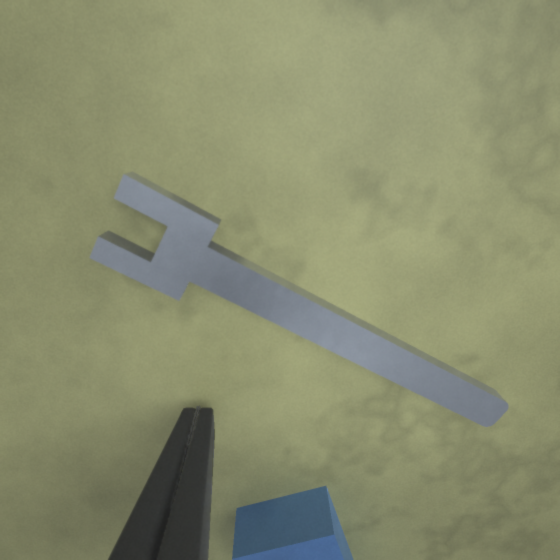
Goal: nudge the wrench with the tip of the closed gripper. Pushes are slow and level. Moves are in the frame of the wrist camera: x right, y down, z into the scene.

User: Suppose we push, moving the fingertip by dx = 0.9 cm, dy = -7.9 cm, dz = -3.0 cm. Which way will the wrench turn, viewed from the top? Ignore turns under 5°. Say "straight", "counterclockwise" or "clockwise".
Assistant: clockwise

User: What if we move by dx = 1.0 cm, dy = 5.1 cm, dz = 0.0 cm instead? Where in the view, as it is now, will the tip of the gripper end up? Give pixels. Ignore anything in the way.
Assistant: (225, 547)

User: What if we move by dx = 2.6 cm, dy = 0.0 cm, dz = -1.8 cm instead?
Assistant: (263, 439)
